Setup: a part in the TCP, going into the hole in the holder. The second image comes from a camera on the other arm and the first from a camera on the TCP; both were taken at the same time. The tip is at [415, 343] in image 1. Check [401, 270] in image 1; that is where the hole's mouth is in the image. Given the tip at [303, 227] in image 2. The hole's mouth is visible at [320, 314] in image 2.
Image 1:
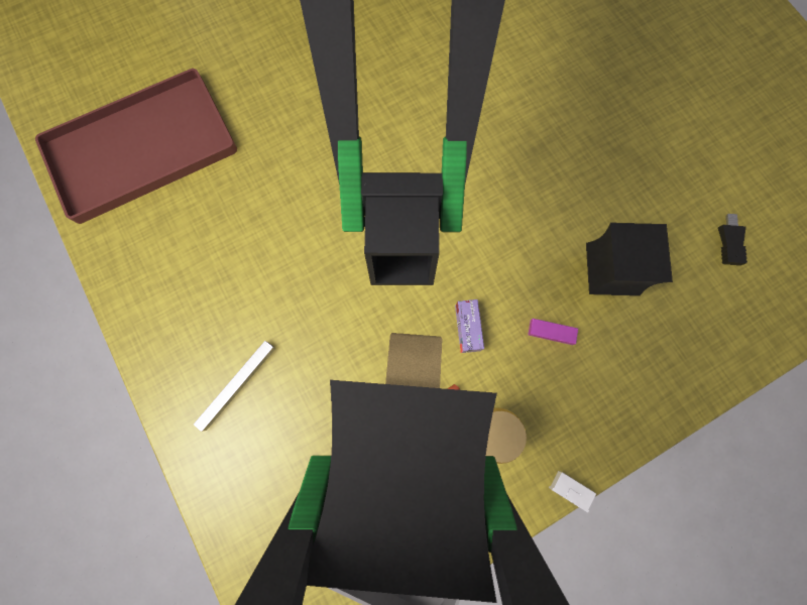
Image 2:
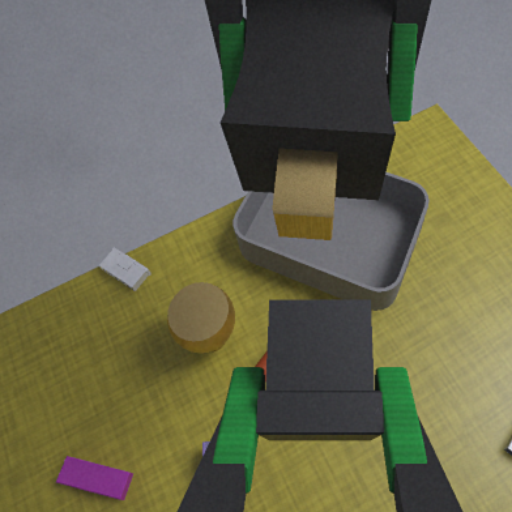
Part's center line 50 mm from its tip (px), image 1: [404, 501]
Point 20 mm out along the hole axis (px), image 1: [401, 324]
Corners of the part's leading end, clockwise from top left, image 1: [391, 332], [440, 336], [436, 353], [392, 350]
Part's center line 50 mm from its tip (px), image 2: [317, 80]
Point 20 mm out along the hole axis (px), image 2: [320, 242]
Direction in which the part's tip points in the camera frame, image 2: [-0.08, 0.91, -0.40]
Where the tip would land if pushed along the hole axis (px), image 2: [302, 317]
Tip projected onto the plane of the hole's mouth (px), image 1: [414, 274]

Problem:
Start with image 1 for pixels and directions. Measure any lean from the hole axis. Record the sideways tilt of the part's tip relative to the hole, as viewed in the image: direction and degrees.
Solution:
Right, 4°

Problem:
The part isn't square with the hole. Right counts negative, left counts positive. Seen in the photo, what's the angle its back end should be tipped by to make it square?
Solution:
-4°

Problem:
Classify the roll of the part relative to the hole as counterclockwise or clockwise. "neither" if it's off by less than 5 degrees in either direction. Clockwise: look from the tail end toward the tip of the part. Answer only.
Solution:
neither

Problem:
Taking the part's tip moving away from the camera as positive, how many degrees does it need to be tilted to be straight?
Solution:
-4°

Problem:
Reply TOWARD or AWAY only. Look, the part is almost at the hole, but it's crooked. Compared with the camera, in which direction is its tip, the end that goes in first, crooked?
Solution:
AWAY

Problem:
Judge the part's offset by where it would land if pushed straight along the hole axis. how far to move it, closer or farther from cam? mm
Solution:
closer, 3.7 mm

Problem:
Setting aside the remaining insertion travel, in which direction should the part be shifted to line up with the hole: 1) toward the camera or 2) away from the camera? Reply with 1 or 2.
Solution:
1

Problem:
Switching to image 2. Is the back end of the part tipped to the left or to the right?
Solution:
right

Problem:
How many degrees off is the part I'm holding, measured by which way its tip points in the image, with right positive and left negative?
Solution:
-4°

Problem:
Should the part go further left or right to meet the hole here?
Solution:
right
